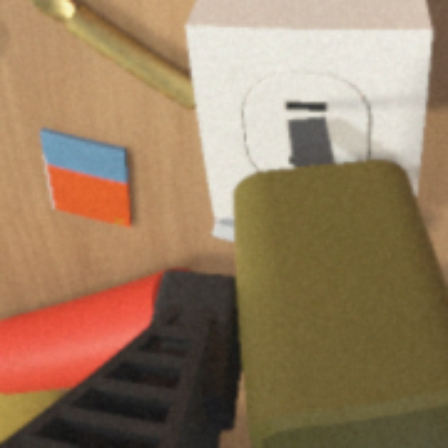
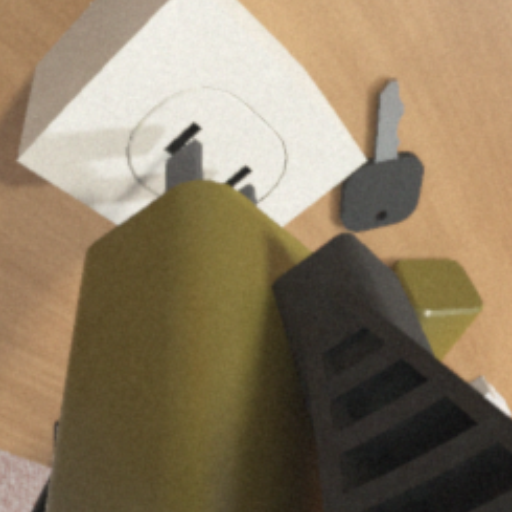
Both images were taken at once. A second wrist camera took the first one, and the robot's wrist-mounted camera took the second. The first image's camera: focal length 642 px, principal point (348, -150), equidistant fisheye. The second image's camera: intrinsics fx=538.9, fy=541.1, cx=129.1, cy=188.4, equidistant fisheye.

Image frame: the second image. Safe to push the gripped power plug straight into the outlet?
Not yet. Swing the gripped power plug's back end 9° right and 3° toward the camera, pivoting on its tip. Then push it straight in.
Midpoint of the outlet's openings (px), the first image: (307, 134)
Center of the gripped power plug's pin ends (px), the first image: (307, 146)
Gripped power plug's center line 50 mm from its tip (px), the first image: (360, 417)
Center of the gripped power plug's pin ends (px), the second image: (211, 172)
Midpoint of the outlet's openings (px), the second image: (209, 160)
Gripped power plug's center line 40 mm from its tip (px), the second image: (218, 416)
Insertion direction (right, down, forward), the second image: [-0.06, -0.62, 0.78]
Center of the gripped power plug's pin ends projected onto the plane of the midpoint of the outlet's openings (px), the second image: (208, 160)
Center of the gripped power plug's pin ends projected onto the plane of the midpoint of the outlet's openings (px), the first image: (308, 134)
